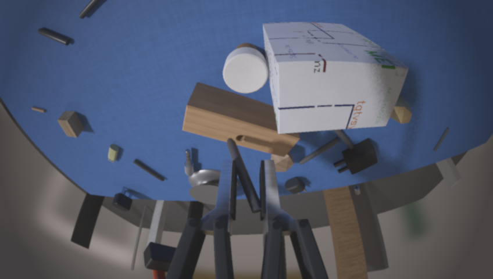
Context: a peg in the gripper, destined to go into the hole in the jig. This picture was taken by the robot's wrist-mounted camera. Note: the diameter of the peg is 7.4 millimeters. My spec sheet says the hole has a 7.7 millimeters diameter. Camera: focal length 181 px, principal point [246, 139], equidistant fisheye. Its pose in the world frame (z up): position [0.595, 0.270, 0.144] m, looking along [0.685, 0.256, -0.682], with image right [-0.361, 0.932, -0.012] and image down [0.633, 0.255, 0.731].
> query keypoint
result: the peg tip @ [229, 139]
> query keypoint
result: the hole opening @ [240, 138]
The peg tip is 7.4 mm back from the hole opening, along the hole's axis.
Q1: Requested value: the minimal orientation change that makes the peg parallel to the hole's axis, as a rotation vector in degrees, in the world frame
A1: [19, 7, 0]
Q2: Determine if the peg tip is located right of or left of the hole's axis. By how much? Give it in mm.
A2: left, 9.1 mm
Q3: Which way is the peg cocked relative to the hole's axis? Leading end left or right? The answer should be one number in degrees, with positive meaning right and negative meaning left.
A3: -20
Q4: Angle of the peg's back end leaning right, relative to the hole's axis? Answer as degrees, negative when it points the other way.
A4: +20
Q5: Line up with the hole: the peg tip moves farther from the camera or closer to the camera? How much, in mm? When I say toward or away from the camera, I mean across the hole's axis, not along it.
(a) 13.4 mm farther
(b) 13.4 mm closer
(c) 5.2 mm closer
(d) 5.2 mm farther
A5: d
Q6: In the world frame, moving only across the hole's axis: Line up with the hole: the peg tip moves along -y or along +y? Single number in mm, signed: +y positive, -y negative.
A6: +10.2
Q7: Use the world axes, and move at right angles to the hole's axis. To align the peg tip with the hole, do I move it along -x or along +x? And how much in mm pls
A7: +x, 2.6 mm
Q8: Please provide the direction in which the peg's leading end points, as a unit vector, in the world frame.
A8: [0.12, -0.32, -0.94]
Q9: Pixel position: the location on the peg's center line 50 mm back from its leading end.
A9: [250, 193]
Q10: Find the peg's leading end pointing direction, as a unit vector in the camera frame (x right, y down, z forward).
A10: [-0.33, -0.69, 0.64]
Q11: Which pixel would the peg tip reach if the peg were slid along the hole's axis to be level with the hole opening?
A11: [230, 133]
